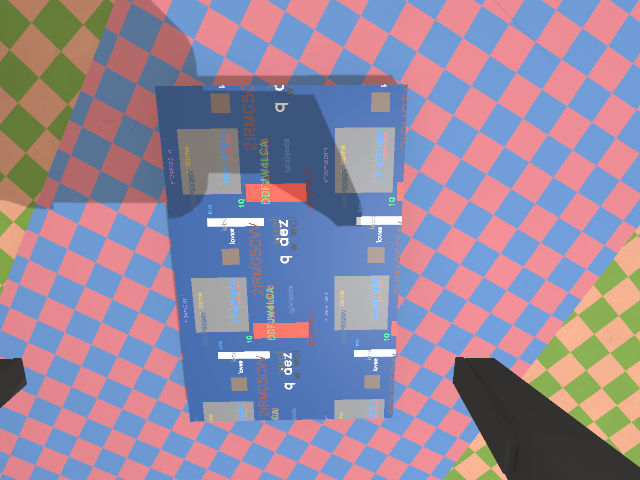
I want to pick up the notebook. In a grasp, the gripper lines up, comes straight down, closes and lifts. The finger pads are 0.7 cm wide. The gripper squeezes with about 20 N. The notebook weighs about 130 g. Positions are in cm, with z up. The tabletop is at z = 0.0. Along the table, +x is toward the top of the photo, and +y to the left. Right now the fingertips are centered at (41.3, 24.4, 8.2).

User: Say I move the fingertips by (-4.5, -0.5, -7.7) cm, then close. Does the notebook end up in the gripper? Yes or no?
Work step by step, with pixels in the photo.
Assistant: Open fingertips: (169, 360) and (399, 360)
Their height above the table: 0.5 cm
Way in: clear.
The fingers overlap it by 0.7 cm from their tips.
Width at the pads: 9.1 cm
Once gripped, the pads press on it head-on.
Weight: about 130 g
Center of mass: (288, 266), 4.6 cm horizontally from the middle of where it's gripped
The pads can hold that.
Answer: Yes
